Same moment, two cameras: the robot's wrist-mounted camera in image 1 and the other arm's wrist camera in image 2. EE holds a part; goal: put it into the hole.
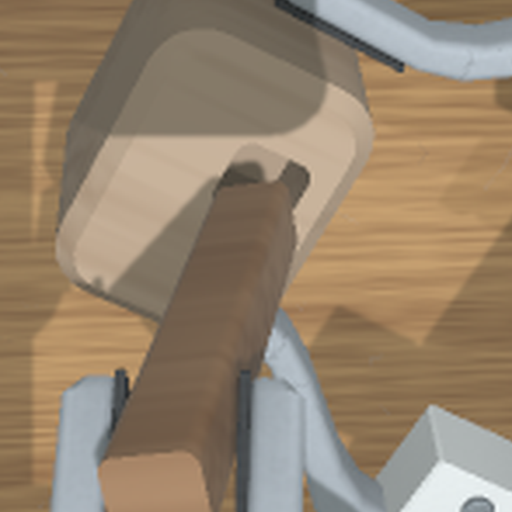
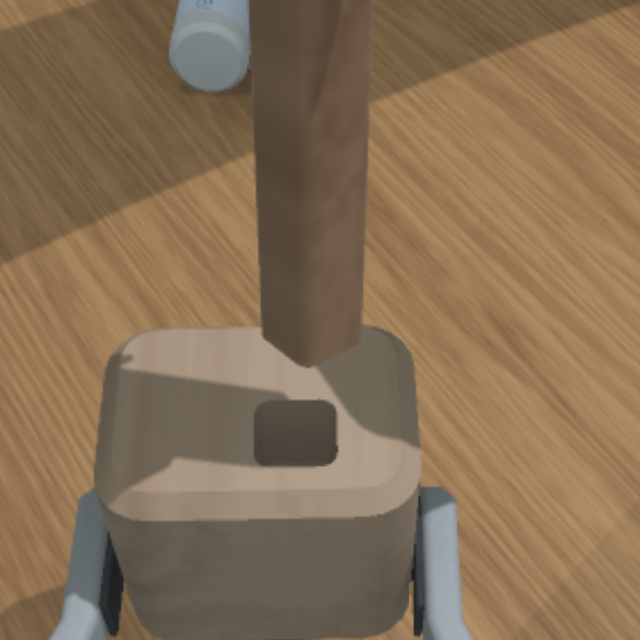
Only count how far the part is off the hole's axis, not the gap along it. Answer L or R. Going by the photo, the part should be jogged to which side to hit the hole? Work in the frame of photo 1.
R

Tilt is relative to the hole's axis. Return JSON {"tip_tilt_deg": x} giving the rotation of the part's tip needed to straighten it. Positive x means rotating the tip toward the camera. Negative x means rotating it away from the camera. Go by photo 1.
{"tip_tilt_deg": 8}

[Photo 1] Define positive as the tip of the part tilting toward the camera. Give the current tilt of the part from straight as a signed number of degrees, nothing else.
-8

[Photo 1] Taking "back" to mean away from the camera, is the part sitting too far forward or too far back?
too far forward

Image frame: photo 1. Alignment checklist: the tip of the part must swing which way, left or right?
left

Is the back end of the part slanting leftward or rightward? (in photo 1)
It slants leftward.

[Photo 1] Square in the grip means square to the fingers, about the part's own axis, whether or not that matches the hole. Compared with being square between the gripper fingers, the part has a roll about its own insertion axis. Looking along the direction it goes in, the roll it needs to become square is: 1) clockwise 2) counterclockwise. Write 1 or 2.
1

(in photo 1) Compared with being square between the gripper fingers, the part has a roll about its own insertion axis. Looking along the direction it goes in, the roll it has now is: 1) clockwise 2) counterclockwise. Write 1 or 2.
2
